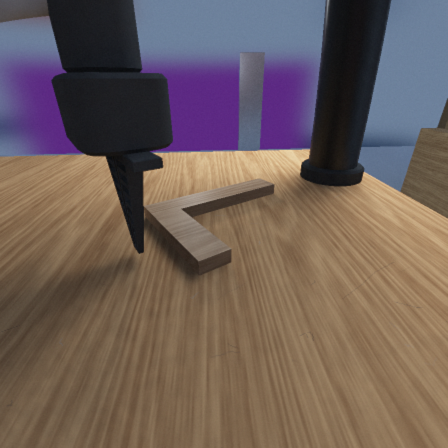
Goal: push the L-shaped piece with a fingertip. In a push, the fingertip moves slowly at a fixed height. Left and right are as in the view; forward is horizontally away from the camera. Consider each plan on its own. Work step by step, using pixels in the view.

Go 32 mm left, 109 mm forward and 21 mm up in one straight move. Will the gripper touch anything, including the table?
Path of the gripper's tip: (138, 249) to (135, 182)
Height above the table: 8 mm to 28 mm
Nothing is in the way.
Answer: No.

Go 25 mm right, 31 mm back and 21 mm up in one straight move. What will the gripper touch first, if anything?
Path of the gripper's tip: (138, 249) to (157, 249)
Height above the table: 8 mm to 28 mm
Nothing is in the way.
Answer: Nothing
